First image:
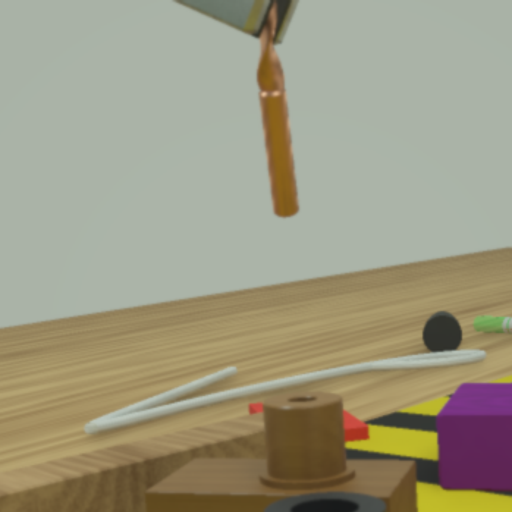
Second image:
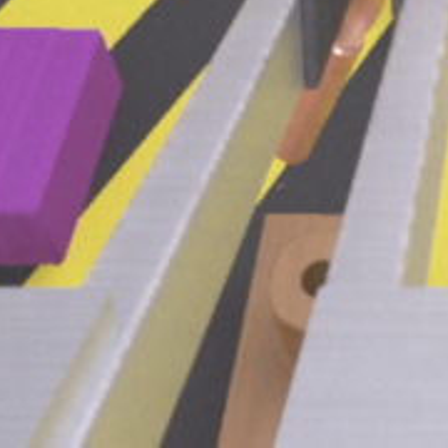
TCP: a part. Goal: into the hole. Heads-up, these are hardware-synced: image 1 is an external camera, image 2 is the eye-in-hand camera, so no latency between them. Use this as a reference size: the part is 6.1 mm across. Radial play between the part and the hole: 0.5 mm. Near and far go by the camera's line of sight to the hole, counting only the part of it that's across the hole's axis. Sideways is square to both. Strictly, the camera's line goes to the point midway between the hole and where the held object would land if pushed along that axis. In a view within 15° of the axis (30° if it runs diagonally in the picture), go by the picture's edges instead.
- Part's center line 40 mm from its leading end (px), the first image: (266, 40)
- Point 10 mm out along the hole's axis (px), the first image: (299, 357)
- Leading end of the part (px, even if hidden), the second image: (289, 149)
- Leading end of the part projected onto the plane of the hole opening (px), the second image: (322, 282)

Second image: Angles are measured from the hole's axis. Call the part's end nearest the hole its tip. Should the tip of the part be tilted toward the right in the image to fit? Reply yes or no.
yes

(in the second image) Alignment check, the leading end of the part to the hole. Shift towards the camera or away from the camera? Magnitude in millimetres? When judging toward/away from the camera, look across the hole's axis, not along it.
Away, 1.0 mm

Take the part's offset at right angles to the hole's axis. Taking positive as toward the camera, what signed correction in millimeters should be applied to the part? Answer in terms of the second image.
-1.0 mm
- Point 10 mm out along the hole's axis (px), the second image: (313, 250)
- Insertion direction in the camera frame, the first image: [0.06, 0.99, 0.14]
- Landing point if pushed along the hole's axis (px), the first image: (298, 399)
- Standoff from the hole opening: 44.0 mm
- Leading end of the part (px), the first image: (286, 213)
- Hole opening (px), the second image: (319, 278)
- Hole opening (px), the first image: (302, 399)
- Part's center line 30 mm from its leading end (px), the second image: (347, 33)

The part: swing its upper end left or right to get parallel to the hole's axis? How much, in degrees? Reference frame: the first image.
Right, 3°

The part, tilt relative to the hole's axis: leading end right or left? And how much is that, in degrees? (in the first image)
Right, 3°
